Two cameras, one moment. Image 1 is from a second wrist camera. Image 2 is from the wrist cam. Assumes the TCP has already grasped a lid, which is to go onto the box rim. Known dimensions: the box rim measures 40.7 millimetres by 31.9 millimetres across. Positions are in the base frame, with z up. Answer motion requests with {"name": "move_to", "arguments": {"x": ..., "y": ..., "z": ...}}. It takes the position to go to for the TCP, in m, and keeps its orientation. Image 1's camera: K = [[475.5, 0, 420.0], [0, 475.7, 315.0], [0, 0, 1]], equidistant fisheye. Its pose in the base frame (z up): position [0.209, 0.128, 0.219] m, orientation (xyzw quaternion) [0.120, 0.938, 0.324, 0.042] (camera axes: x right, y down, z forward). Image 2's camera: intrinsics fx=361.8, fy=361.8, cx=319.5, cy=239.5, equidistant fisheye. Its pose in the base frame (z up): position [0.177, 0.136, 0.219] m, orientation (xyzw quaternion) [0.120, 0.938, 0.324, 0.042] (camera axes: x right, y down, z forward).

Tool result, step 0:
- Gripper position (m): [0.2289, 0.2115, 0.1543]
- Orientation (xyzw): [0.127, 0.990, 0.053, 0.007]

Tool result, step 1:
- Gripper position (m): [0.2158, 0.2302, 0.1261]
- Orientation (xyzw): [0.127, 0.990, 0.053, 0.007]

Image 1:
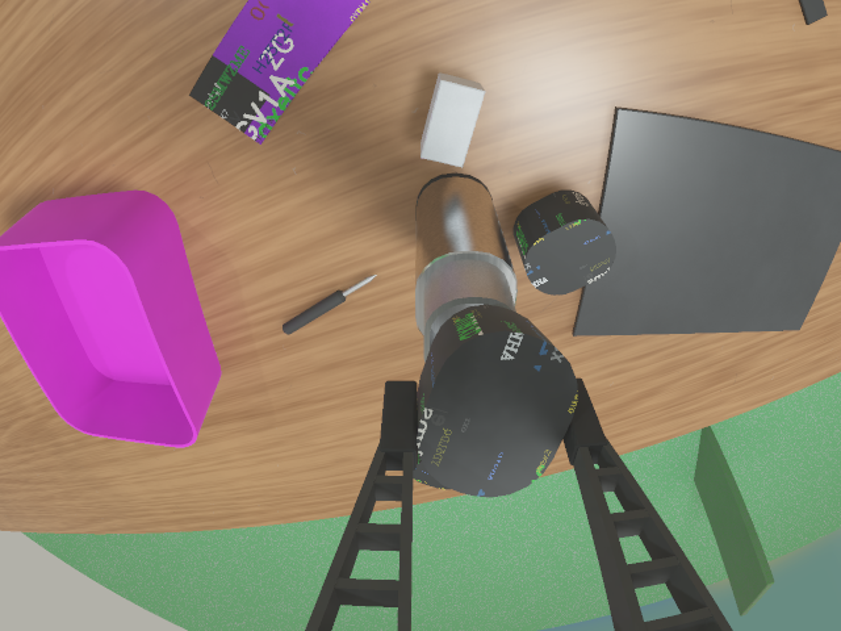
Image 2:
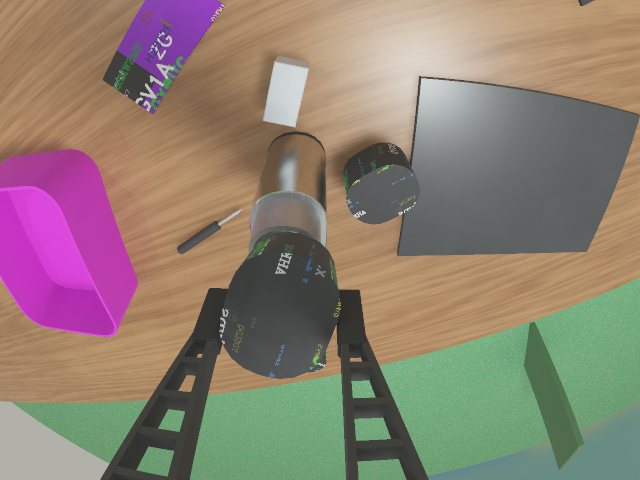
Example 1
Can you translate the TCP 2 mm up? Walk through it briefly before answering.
Now at [0.2158, 0.2302, 0.1261]
Move by [0.0000, 0.0000, 0.0020]
x: 0.2158 + 0.0000 = 0.2158
y: 0.2302 + 0.0000 = 0.2302
z: 0.1261 + 0.0020 = 0.1281
Answer: {"name": "move_to", "arguments": {"x": 0.2158, "y": 0.2302, "z": 0.1281}}

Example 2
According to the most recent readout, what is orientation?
[0.127, 0.990, 0.053, 0.007]

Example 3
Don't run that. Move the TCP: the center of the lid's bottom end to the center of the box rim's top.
{"name": "move_to", "arguments": {"x": 0.2182, "y": 0.2312, "z": 0.1099}}
